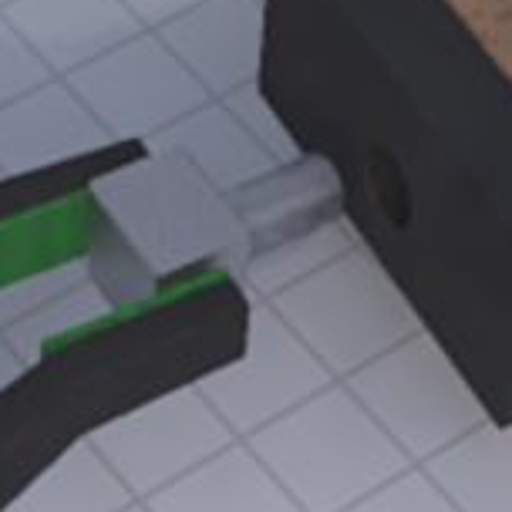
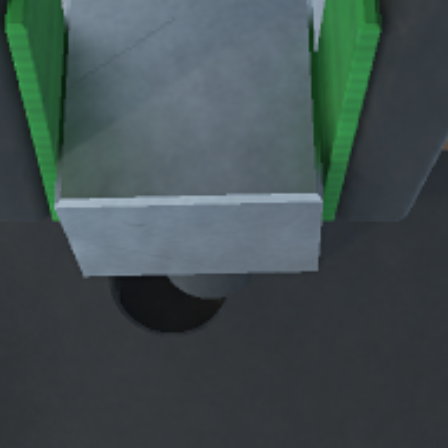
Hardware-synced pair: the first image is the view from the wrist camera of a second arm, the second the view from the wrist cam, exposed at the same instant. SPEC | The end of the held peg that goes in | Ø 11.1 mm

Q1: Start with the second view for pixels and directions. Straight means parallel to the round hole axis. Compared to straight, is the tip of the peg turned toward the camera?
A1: No
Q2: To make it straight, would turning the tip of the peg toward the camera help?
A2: Yes
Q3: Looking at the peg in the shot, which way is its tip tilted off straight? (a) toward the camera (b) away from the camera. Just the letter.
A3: b
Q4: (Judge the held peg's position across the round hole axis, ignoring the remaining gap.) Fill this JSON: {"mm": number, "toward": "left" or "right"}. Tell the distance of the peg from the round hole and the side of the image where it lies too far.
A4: {"mm": 4.4, "toward": "right"}
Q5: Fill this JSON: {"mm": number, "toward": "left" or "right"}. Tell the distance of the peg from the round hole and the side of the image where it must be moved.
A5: {"mm": 4.4, "toward": "left"}
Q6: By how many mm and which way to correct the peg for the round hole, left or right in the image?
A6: 4.4 mm left
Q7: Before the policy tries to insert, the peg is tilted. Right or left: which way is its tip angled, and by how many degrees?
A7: Right, 3.7 degrees
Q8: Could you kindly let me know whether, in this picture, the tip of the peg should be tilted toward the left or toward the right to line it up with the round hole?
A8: The tip should be tilted toward the left.
